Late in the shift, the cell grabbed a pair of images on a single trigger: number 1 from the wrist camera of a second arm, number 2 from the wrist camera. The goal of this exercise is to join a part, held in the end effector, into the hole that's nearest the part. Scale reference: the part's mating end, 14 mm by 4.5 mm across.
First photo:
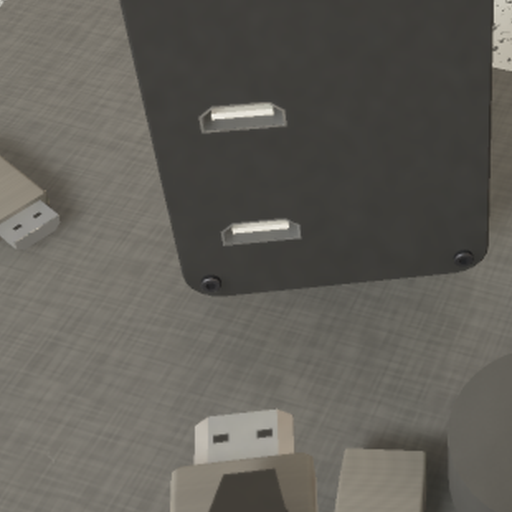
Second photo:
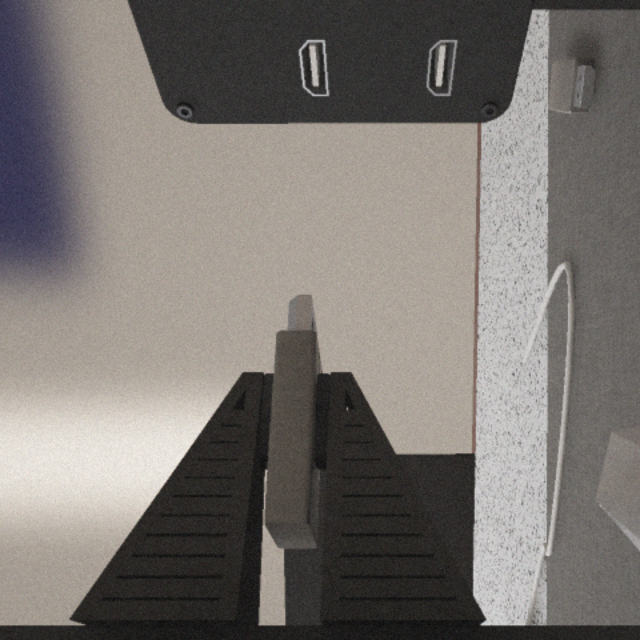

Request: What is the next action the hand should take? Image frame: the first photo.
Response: It's lined up and straight, so slide it straight in.

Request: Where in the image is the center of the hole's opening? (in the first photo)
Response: (242, 116)

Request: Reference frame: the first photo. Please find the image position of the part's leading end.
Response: (244, 420)

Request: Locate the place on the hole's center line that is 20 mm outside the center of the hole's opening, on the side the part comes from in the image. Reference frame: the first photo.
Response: (243, 191)

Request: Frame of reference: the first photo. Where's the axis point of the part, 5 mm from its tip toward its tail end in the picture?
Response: (244, 449)

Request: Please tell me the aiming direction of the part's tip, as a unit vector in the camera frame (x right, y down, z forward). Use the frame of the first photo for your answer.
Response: [-0.15, -0.68, 0.72]

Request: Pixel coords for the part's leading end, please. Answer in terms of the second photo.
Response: (303, 313)

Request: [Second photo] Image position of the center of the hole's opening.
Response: (314, 69)

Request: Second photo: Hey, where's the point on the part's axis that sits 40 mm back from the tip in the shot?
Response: (293, 510)

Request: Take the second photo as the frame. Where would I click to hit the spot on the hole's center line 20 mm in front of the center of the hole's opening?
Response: (311, 131)

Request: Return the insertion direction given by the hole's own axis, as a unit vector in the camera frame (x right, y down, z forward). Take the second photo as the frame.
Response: [0.00, -0.91, 0.42]

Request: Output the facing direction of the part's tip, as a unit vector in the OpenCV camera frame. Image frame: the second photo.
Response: [0.00, -0.91, 0.42]

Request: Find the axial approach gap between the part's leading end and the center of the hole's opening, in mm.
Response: 68.3 mm

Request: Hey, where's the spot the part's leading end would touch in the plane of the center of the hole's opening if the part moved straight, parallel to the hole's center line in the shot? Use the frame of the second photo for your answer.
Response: (314, 69)

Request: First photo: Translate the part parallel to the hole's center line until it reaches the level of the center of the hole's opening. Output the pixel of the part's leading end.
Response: (241, 117)
